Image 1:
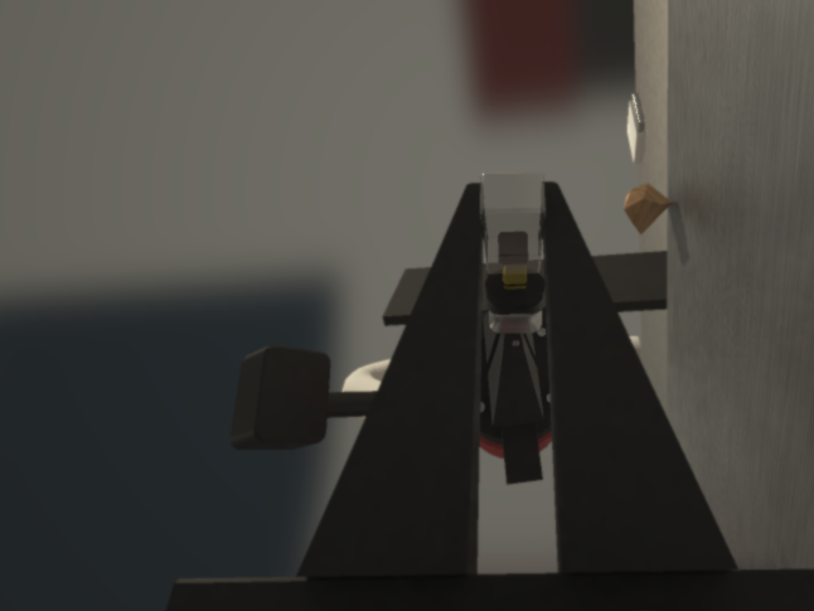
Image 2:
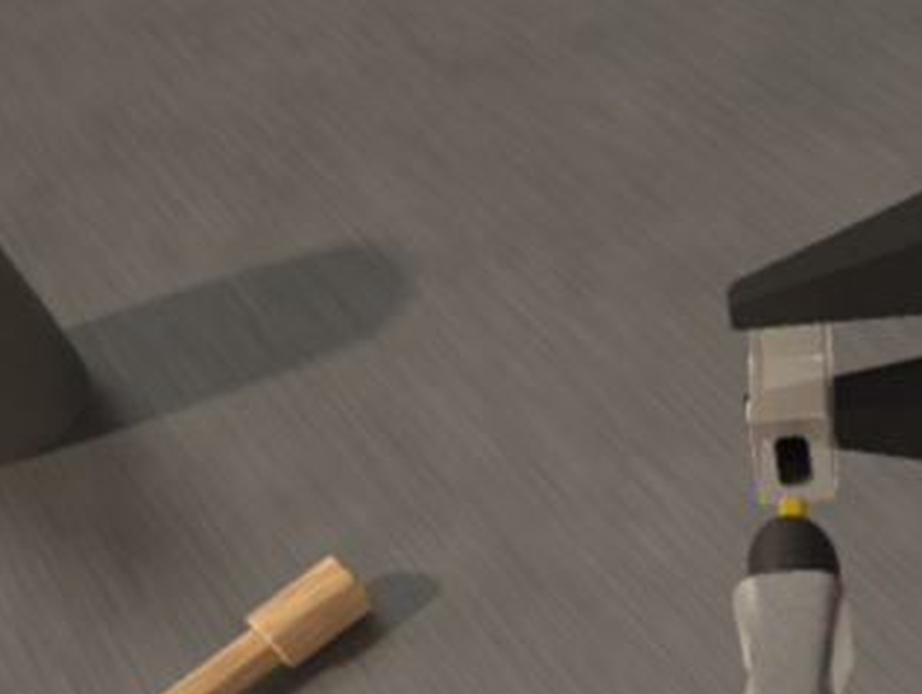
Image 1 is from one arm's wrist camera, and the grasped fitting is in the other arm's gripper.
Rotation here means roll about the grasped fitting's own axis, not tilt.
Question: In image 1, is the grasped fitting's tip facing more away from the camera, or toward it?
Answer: Toward
